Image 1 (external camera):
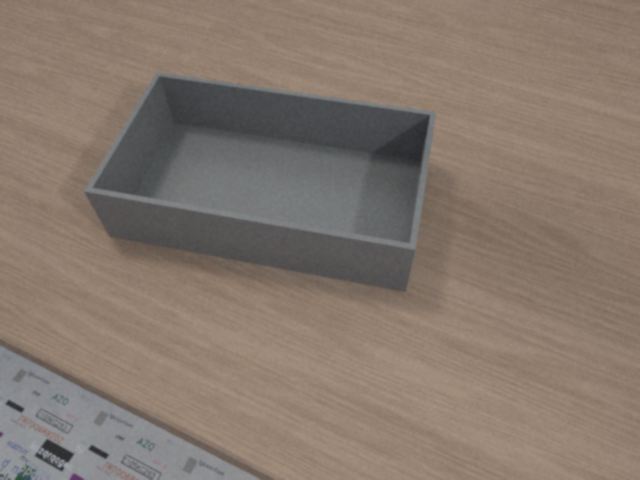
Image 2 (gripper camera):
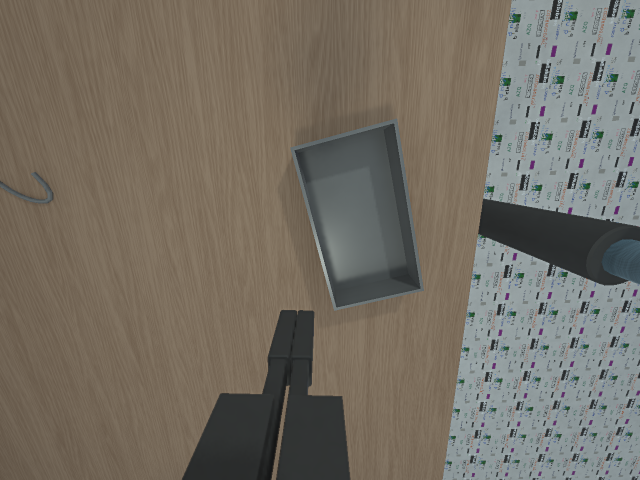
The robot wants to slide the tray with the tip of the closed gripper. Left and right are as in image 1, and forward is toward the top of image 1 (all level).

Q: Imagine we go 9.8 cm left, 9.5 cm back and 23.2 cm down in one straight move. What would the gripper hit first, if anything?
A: The tray
